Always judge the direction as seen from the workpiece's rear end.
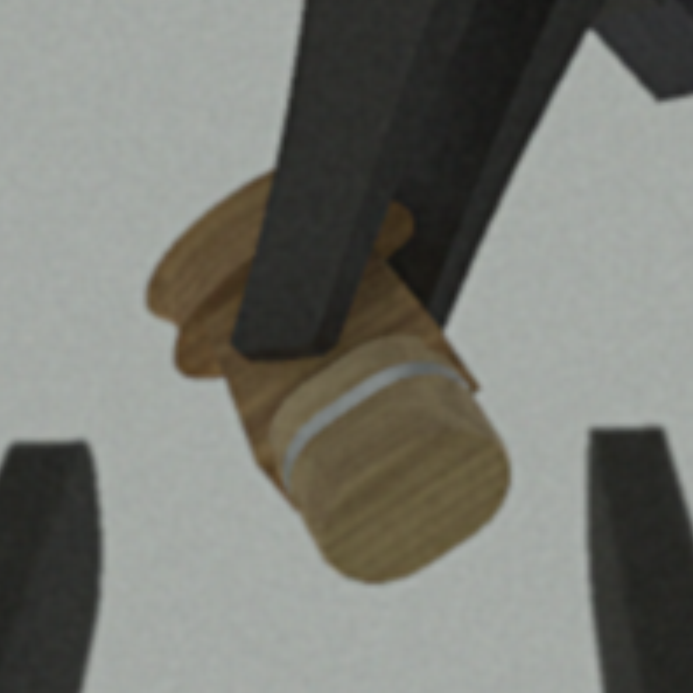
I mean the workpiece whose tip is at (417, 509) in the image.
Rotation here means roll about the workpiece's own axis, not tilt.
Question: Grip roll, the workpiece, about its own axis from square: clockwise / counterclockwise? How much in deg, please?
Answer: Counterclockwise, 11.4°
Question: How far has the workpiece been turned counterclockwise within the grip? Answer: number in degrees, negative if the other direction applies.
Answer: 11.4
